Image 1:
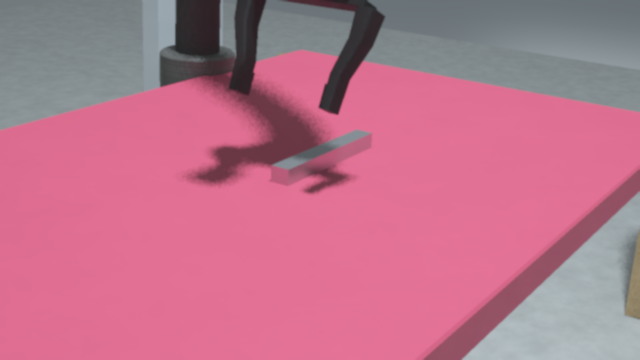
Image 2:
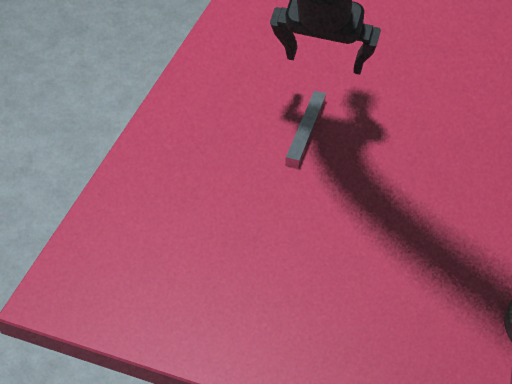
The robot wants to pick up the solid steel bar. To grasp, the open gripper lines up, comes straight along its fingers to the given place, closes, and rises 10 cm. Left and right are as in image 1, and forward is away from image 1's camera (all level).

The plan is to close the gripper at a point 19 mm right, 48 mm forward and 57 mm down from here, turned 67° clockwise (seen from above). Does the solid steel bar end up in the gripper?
No
